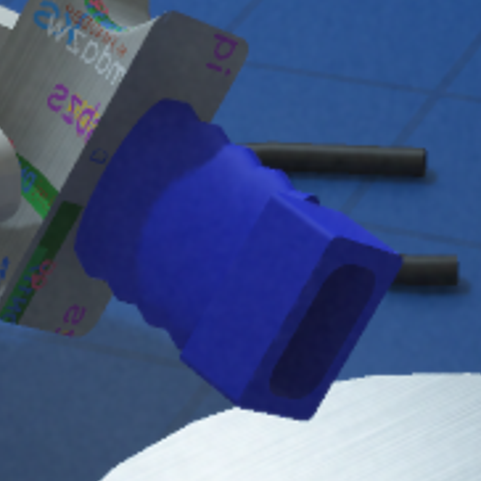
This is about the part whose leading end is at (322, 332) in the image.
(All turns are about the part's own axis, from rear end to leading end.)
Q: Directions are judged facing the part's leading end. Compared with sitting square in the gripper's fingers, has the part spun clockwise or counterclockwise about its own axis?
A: clockwise
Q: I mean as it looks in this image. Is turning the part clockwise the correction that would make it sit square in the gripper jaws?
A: no
